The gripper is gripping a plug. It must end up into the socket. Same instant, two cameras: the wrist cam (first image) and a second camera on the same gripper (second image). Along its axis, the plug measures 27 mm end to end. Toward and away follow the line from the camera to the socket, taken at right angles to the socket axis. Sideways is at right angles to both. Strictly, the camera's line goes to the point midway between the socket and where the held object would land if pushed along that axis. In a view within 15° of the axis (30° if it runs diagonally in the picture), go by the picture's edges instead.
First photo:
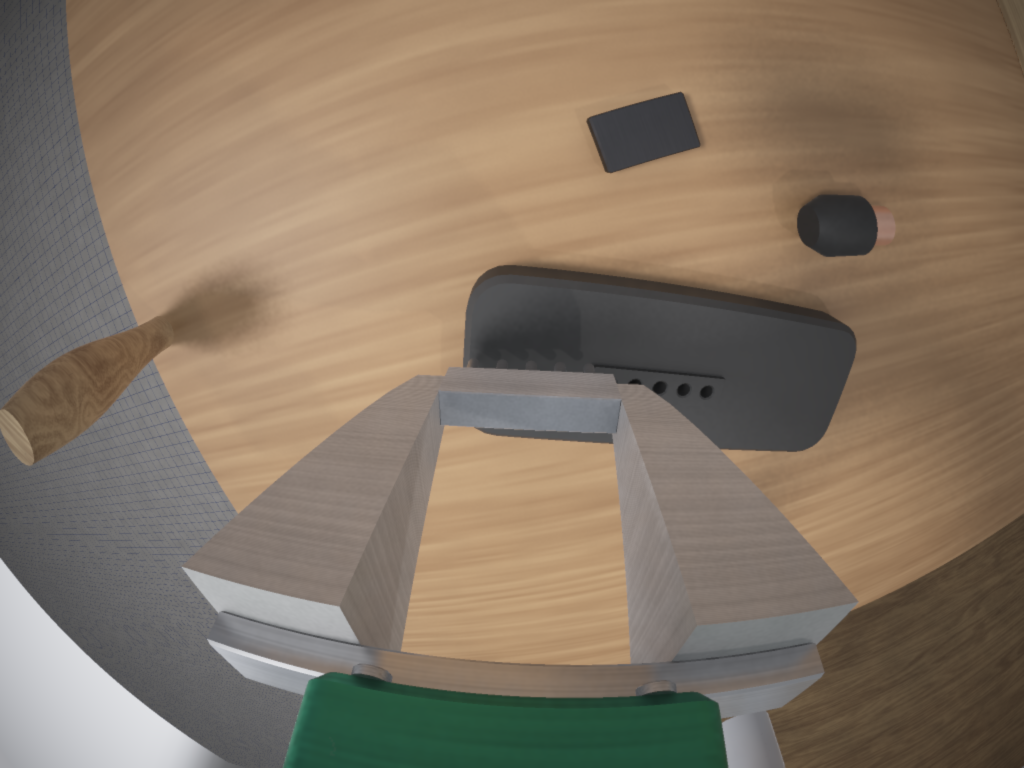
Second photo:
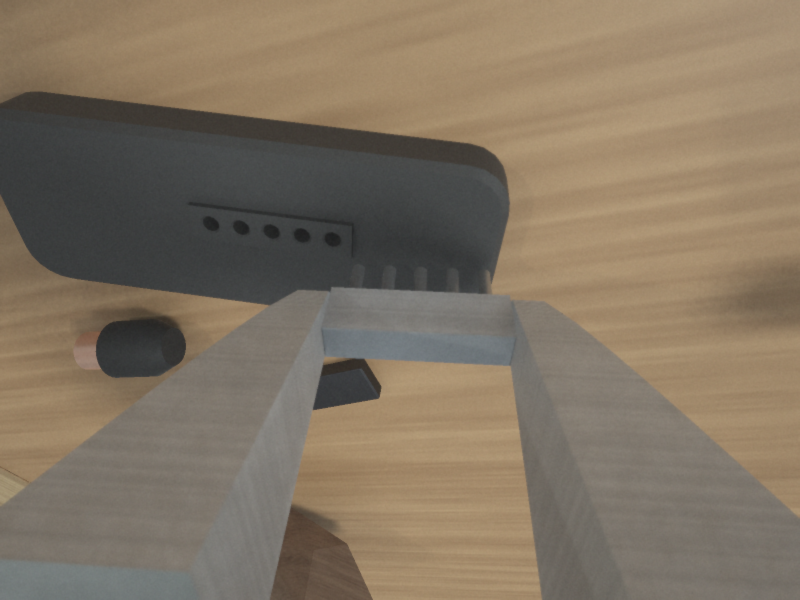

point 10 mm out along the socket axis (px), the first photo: x=669, y=404
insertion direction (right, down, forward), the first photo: [0.00, -0.45, 0.89]
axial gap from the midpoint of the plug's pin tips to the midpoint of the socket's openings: 2.0 mm
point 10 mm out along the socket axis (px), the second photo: x=257, y=254
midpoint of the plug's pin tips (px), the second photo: x=421, y=271
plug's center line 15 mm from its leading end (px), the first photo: x=530, y=389
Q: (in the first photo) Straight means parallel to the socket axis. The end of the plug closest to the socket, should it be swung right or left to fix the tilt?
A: It should be swung left.
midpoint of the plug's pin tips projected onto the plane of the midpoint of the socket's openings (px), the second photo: x=421, y=267
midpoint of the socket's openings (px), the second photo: x=270, y=232
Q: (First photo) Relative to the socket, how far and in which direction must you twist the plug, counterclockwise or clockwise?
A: Twist it 4° clockwise.
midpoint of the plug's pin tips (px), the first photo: x=531, y=365
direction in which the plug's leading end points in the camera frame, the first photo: [0.06, -0.43, 0.90]
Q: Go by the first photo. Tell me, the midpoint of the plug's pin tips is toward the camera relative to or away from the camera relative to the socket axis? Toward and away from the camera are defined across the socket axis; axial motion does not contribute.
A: toward
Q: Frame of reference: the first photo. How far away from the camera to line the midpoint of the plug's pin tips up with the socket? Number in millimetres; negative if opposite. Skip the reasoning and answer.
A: 23.0
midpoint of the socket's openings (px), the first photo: x=660, y=388
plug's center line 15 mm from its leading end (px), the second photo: x=419, y=310
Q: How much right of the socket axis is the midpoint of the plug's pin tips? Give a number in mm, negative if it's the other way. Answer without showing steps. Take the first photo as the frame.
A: -32.5
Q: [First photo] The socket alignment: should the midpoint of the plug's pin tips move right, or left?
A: right
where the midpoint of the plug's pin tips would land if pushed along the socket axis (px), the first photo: x=531, y=362
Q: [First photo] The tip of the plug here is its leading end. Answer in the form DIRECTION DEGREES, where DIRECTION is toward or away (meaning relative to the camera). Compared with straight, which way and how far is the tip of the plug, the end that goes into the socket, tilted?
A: away 2
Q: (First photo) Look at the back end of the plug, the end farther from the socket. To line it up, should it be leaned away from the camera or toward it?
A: Away
